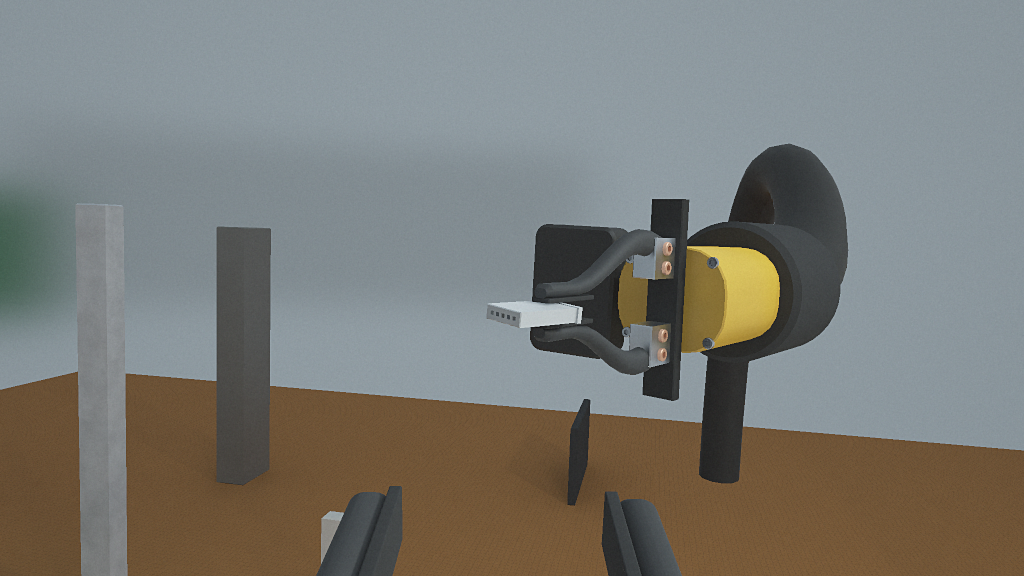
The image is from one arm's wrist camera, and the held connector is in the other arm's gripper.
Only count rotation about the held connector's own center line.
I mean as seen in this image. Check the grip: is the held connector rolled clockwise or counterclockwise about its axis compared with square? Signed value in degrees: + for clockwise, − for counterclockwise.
4.8
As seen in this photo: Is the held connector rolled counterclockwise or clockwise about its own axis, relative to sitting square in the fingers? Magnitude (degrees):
4.8 degrees clockwise
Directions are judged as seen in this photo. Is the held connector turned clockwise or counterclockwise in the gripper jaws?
clockwise
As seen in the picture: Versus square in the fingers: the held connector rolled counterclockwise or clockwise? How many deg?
4.8 degrees clockwise
